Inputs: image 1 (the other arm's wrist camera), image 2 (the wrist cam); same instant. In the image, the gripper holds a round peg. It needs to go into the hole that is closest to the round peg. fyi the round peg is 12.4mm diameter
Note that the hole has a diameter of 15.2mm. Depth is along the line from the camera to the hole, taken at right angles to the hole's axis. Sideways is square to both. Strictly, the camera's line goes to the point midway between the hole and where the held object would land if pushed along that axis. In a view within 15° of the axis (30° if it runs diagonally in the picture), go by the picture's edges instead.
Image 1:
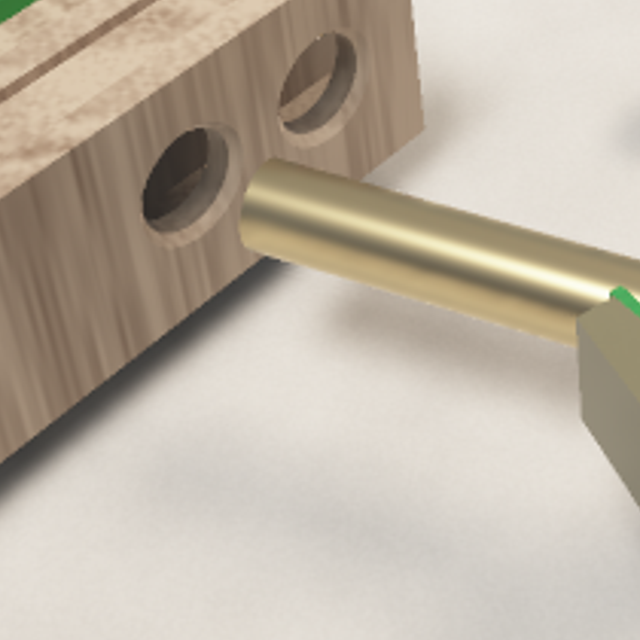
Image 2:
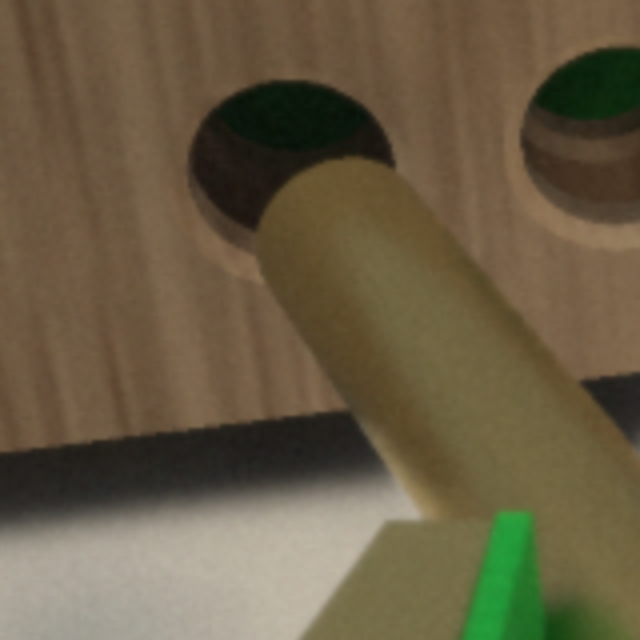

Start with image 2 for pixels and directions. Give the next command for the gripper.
Tilt the round peg's tail end 17° to the left, pivoting on its tip. Shift the round peg 0.3 cm to the left. Then guide it straight in.
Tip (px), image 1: [263, 204]
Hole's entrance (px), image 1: [193, 185]
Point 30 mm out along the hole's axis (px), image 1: [358, 288]
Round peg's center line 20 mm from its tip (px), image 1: [403, 244]
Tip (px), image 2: [342, 238]
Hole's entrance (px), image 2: [292, 180]
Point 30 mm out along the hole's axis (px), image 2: [289, 387]
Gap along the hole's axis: 1.0 cm
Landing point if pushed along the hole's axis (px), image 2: [340, 179]
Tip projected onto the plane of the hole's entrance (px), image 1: [212, 172]
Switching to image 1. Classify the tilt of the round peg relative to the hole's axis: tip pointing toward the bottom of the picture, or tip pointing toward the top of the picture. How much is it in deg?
14° down
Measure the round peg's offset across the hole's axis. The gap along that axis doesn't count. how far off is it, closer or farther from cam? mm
farther, 2 mm
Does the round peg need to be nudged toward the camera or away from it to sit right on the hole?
Toward it
